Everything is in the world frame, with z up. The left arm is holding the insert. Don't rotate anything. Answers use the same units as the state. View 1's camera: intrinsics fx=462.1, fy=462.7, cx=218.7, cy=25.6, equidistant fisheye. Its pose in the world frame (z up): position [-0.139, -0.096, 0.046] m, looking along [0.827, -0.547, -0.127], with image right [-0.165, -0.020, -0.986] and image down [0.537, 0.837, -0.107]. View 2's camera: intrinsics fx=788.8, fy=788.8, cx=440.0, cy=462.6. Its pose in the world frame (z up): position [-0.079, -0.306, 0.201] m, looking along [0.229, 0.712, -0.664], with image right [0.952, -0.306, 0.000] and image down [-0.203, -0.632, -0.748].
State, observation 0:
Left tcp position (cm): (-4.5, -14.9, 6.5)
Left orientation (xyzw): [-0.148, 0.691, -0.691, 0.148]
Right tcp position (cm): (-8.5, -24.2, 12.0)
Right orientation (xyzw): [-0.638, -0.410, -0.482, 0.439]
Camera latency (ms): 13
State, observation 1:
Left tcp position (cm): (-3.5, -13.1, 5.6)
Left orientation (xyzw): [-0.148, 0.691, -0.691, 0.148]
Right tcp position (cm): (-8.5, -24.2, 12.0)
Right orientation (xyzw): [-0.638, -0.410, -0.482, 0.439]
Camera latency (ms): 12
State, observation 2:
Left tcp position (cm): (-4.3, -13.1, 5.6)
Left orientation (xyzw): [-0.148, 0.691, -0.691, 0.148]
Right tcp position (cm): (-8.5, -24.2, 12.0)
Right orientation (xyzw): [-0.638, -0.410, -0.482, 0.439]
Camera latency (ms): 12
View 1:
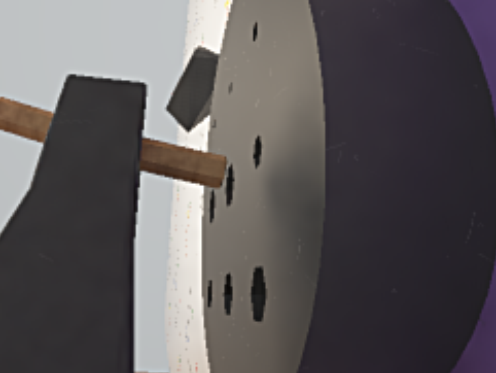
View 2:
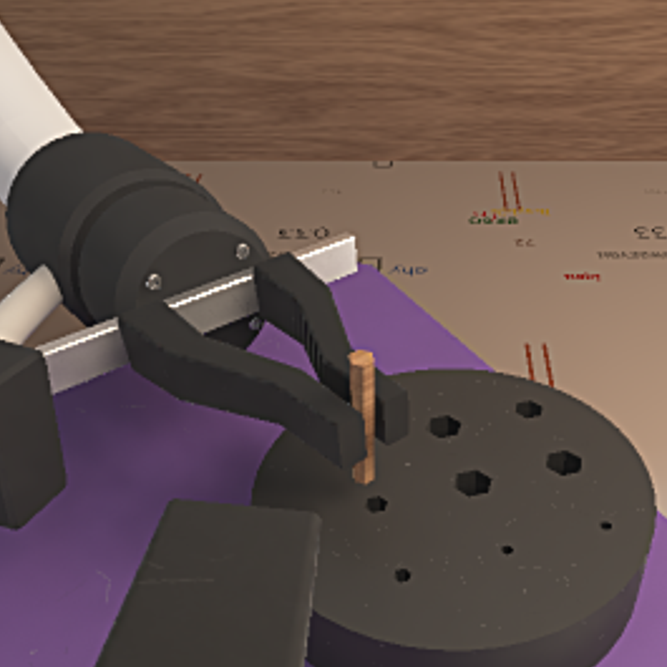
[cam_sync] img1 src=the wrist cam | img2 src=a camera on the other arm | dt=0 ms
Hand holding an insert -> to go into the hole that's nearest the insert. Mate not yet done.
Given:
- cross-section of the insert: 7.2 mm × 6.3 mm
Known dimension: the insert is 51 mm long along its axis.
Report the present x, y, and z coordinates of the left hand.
(-4.3, -13.1, 5.6)
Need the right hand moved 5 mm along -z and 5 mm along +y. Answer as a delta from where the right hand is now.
(0.0, 0.5, -0.5)
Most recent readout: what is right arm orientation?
[-0.638, -0.410, -0.482, 0.439]
